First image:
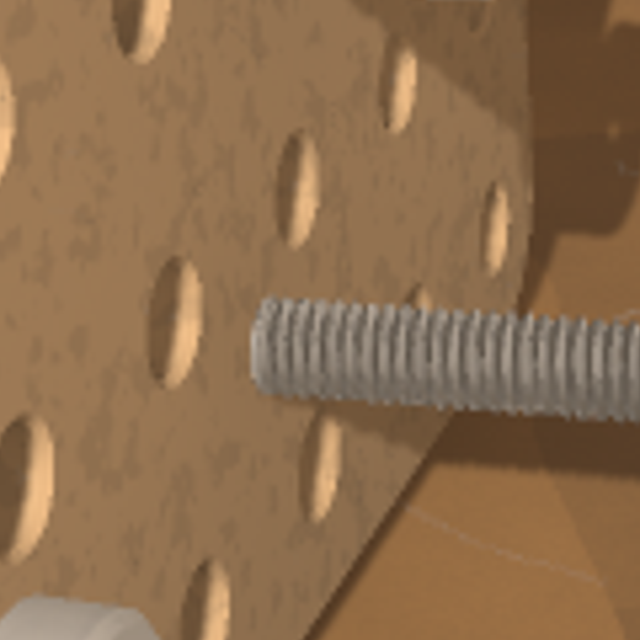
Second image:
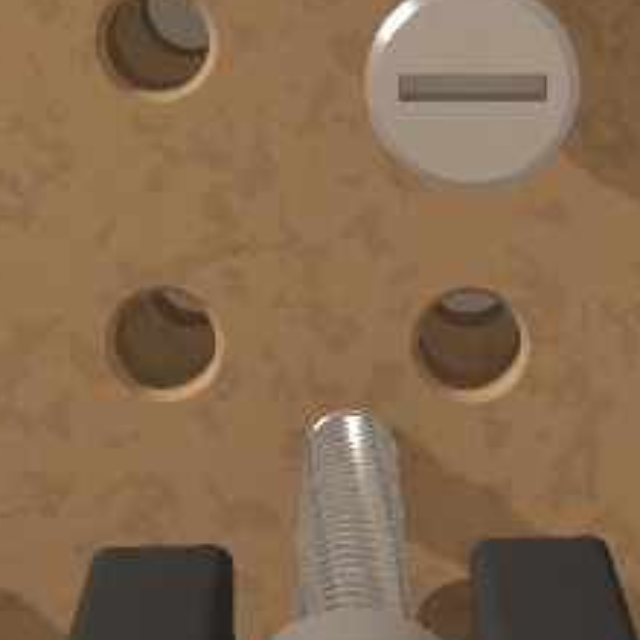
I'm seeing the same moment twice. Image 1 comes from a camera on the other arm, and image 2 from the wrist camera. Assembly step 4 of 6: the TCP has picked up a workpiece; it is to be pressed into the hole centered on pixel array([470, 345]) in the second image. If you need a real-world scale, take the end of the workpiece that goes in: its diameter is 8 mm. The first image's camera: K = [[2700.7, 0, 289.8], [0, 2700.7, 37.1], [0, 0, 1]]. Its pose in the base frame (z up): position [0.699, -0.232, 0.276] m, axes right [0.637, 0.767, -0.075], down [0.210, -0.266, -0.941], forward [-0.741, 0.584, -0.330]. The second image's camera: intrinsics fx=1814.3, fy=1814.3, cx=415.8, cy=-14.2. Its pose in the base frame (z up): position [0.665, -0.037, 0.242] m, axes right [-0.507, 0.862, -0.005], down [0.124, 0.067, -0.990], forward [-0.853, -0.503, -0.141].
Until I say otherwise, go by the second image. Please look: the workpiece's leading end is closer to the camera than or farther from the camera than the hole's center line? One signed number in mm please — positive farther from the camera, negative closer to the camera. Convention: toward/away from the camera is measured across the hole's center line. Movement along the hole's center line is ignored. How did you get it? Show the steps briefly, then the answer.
The second image: tip at (350, 452), hole at (470, 345)
The first image: tip at (265, 344), hole at (297, 189)
Let g be the gap along the axis, d the offset away from the second image's camera, and s the offset to the right in the second image
s ≈ -9.3 mm
In the second image it looks 8.5 mm out along the axis: 0.33 g + 0.94 d + 0.09 s = 8.5
In the first image it looks -1.6 mm out along the axis: 0.93 g + 0.12 d + 0.33 s = -1.6
Solving: g = 0.3 mm, d = 9.8 mm
Answer: 9.8
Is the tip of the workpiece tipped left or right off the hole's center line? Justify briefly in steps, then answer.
Tip at (350, 452)
20 mm back along its center line: (351, 562)
If it were straight, that would be at (334, 562)
The difference has a component of 17.0 px right
At about 13.88 px/mm, that's 17.0 / 13.88 = 1.2 mm
Its rear end leans asin(1.2 / 20) = 3° that way, so its tip points left
Answer: Left
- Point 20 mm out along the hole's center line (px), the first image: (534, 208)
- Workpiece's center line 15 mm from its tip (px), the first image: (448, 358)
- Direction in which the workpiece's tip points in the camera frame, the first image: [-0.95, -0.03, 0.31]
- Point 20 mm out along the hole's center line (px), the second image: (472, 439)
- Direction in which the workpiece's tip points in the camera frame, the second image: [-0.04, -0.14, 0.99]
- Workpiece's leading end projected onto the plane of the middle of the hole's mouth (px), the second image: (350, 450)
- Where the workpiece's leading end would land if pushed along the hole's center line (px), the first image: (260, 344)
